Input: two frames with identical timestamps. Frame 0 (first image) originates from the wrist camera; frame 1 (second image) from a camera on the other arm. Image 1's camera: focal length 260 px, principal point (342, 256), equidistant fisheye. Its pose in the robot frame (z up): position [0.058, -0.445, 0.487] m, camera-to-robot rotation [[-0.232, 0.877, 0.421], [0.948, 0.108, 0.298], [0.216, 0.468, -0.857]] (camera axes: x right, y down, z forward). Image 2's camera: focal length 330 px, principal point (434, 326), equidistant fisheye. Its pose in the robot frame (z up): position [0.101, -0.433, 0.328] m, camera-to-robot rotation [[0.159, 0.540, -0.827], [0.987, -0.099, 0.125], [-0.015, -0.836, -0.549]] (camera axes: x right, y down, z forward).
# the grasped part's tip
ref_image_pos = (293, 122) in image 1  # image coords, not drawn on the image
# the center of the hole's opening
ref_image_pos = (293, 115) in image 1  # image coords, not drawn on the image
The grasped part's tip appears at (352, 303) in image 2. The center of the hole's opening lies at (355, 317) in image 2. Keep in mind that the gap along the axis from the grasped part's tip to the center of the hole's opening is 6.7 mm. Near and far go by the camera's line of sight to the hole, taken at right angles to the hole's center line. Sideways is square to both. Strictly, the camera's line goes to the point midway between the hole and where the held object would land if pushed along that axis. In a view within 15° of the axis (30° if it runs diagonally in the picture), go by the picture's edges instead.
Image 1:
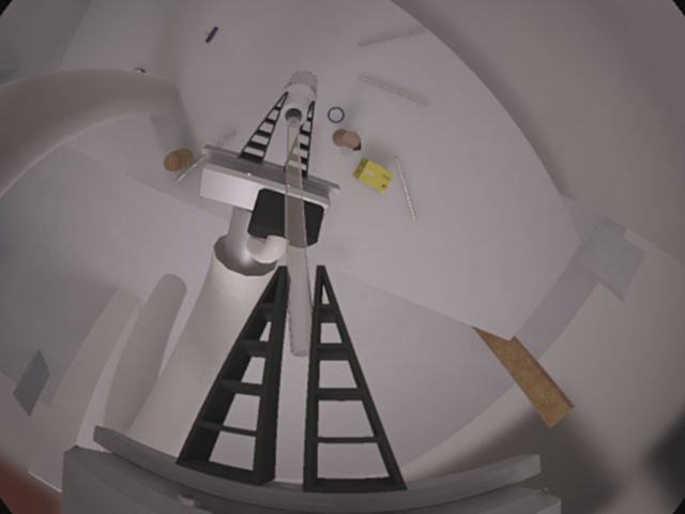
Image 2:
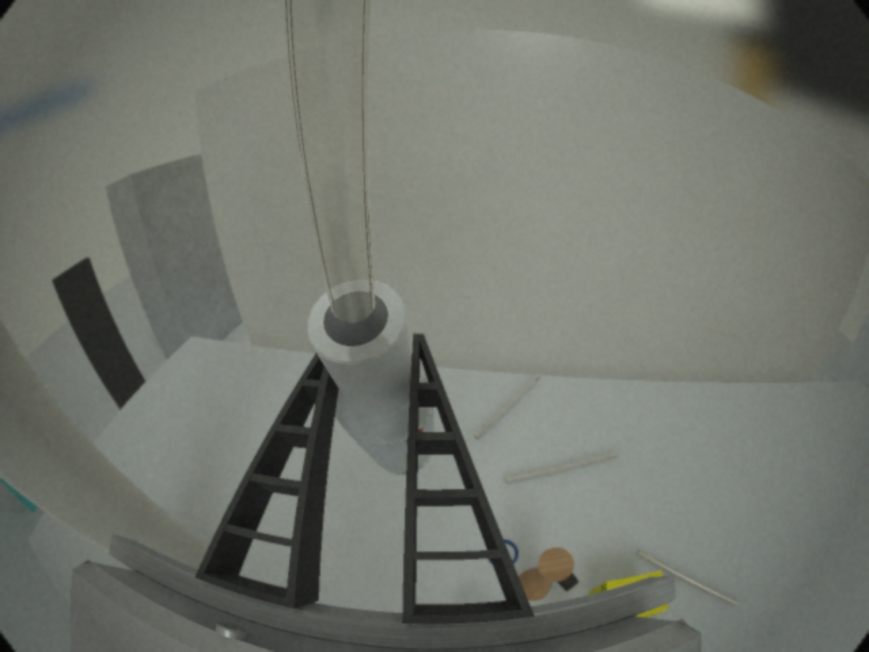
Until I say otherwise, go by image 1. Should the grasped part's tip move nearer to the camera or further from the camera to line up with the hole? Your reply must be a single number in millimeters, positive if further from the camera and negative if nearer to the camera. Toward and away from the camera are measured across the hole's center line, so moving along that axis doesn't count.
-2
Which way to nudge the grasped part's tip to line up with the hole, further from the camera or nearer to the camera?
Nearer
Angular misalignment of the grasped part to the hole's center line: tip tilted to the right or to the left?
Left
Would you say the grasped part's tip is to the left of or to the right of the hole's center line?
Right
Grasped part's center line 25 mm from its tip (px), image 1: (293, 137)
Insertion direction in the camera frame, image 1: [-0.06, -0.78, 0.63]
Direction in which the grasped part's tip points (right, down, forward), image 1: [-0.15, -0.78, 0.60]
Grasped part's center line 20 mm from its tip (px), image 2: (339, 203)
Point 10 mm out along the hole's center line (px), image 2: (344, 282)
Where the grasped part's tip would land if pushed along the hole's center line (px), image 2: (359, 325)
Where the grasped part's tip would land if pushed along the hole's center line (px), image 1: (294, 118)
